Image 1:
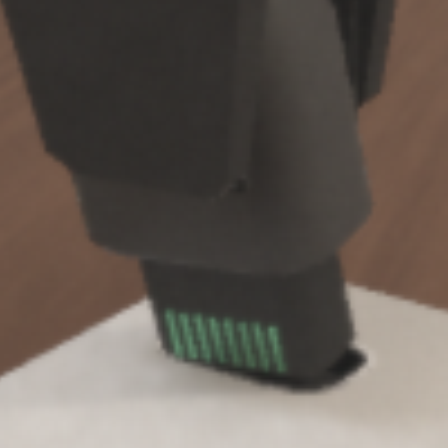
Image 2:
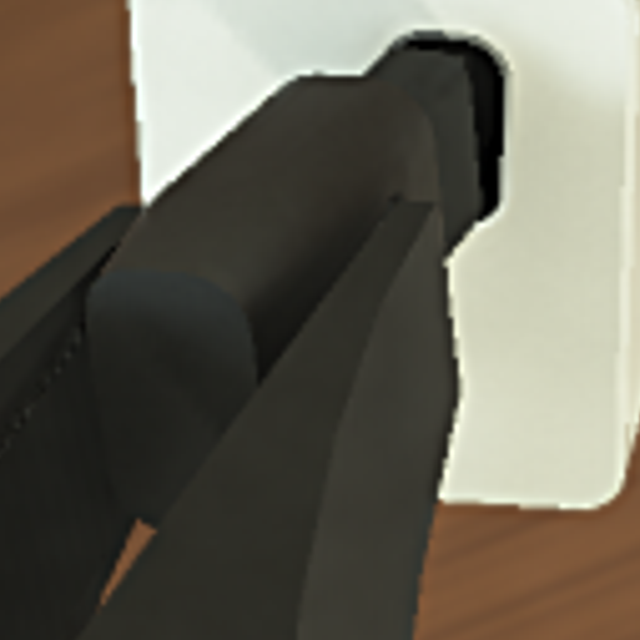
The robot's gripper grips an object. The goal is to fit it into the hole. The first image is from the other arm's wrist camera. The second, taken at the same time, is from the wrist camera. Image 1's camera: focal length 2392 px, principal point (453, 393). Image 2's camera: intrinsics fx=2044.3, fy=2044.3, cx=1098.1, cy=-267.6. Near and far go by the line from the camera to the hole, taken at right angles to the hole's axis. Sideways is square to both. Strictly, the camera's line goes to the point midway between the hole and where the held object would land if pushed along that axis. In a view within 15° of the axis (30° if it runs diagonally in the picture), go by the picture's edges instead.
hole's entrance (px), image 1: (265, 351)
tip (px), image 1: (258, 342)
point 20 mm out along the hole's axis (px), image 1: (249, 66)
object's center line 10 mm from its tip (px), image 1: (227, 212)
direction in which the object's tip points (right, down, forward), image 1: [0.15, 0.82, 0.54]
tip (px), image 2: (429, 140)
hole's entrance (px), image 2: (446, 132)
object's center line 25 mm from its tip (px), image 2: (221, 361)
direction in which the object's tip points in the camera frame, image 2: [0.14, -0.29, 0.95]
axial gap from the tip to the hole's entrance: 1 mm
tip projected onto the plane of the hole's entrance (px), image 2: (433, 132)
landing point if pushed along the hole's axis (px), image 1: (259, 356)
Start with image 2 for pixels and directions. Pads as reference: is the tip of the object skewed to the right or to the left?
right
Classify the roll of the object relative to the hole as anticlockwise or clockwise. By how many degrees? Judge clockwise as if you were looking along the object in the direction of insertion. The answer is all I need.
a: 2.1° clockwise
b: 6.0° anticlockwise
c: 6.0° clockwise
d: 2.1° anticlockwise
b
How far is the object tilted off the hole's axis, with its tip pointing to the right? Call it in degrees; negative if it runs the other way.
10.2
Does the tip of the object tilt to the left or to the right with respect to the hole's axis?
right
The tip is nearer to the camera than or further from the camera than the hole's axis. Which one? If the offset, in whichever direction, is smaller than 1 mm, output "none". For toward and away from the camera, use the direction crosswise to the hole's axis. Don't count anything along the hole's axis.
none
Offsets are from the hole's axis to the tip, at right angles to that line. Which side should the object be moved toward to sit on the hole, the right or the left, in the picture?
right
